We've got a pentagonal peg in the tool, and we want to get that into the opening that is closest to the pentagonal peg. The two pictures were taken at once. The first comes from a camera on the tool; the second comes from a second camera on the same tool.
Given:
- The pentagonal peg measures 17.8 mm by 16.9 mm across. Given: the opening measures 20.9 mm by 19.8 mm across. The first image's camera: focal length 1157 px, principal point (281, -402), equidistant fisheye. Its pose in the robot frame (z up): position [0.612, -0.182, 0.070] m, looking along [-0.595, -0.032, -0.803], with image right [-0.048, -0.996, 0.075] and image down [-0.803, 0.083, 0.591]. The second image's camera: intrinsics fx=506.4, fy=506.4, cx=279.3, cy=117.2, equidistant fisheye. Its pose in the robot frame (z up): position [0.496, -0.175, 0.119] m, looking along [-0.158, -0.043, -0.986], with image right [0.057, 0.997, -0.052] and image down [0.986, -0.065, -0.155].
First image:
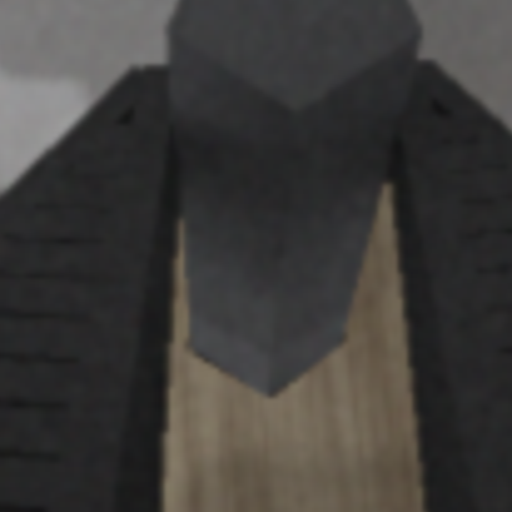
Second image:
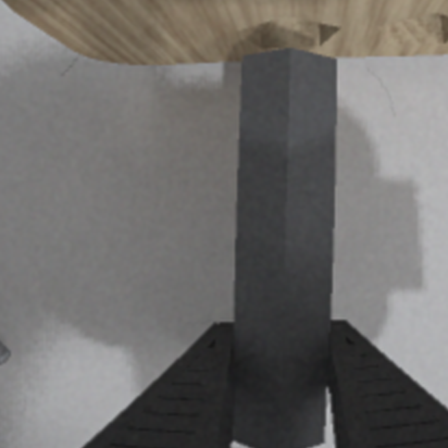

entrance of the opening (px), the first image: (265, 320)
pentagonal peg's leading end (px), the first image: (265, 327)
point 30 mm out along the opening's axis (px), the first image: (257, 238)
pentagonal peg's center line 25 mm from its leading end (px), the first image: (271, 256)
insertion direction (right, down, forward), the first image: [0.02, 0.80, 0.59]
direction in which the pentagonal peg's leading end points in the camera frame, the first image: [-0.04, 0.81, 0.58]
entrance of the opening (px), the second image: (289, 34)
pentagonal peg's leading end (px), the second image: (289, 61)
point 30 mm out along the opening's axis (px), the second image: (293, 185)
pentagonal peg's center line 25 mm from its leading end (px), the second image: (285, 192)
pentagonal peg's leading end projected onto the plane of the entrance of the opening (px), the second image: (288, 30)
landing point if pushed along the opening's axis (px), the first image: (266, 341)

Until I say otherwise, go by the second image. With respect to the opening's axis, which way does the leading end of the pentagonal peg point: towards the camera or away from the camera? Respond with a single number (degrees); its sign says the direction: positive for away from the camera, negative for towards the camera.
-1

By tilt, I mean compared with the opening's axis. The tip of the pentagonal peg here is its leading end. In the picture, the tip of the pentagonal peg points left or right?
right

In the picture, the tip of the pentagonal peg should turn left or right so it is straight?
left

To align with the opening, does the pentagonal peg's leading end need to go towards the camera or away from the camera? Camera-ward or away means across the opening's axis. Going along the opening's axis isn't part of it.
away

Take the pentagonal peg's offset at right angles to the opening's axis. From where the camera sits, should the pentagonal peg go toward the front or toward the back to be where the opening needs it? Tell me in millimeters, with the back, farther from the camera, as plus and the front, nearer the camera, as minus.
+3 mm

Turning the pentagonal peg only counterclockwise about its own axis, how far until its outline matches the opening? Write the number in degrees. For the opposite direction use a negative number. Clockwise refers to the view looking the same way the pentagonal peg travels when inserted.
+3

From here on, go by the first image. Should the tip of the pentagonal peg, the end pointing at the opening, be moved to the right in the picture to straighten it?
Yes

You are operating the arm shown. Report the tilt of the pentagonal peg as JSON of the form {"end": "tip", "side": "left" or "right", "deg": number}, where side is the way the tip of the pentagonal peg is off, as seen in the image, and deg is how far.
{"end": "tip", "side": "left", "deg": 3}
